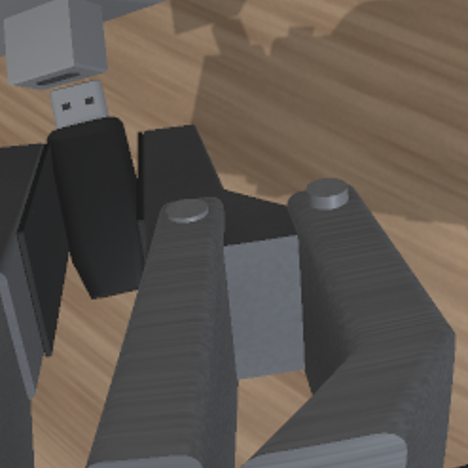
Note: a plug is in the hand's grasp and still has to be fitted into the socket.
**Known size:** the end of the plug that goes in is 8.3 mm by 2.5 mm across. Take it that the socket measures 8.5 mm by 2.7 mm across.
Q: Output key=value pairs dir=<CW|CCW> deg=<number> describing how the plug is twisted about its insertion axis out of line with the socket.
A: dir=CW deg=32
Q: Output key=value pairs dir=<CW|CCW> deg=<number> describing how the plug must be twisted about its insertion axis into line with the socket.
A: dir=CCW deg=32
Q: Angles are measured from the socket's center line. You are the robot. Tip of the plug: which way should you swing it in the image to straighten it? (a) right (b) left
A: a
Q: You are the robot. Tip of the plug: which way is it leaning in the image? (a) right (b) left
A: b
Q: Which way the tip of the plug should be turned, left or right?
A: It should be turned to the right.
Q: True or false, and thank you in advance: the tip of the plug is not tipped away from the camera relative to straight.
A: False
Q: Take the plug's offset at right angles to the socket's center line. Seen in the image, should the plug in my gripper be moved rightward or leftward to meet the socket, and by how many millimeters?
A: Leftward, 2.6 mm
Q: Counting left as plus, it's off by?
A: -2.6 mm
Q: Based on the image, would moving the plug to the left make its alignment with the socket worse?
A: No
